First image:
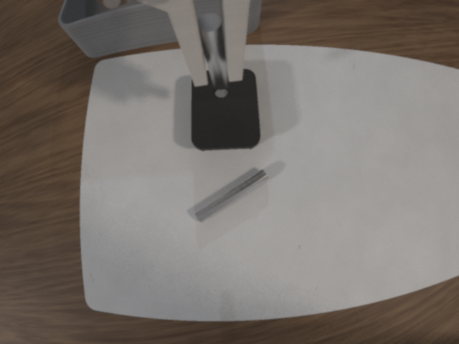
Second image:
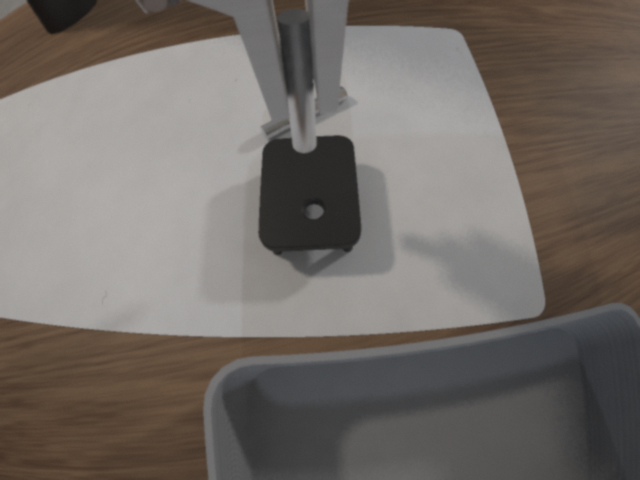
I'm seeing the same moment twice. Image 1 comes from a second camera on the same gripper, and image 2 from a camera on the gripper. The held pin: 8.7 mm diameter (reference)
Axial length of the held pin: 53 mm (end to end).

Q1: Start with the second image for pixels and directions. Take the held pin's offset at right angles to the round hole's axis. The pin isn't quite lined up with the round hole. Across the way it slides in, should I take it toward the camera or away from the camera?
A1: toward

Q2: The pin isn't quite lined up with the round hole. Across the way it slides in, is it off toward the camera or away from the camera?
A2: away

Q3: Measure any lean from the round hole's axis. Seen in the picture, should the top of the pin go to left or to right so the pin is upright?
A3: left

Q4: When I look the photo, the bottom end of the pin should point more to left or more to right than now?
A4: right

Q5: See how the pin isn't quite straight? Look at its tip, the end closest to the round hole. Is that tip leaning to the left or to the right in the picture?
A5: Left

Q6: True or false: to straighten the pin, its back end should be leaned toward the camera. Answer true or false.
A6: true
